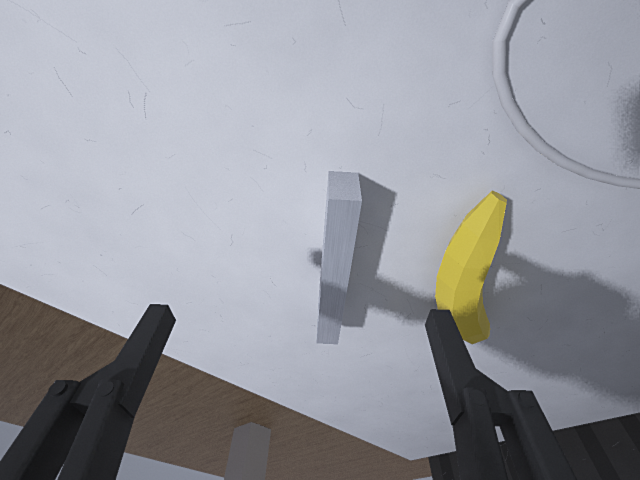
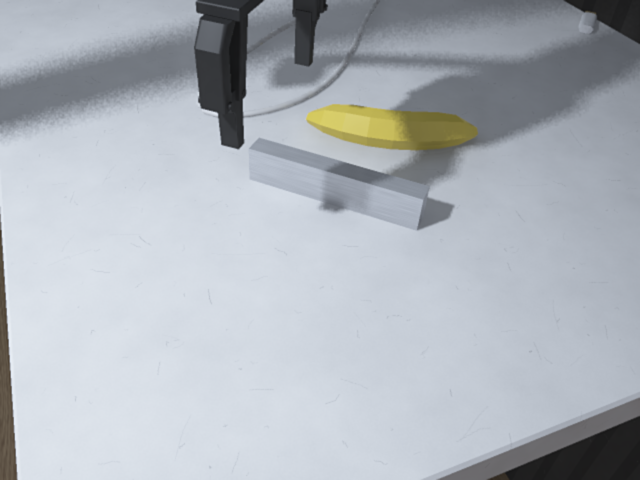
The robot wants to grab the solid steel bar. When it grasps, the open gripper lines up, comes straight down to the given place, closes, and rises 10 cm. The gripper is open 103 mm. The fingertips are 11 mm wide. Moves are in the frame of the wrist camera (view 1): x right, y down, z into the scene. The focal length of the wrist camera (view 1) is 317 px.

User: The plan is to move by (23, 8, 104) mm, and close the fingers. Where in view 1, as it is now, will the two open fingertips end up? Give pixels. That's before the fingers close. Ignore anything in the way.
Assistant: (270, 290) and (410, 293)

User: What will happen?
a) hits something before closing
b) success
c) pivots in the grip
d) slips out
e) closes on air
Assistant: b

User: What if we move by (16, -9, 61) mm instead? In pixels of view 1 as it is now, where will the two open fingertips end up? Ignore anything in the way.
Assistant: (246, 274) and (420, 277)

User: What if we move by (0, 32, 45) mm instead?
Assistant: (211, 351) and (399, 355)

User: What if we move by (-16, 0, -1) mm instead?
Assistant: (131, 313) and (389, 318)
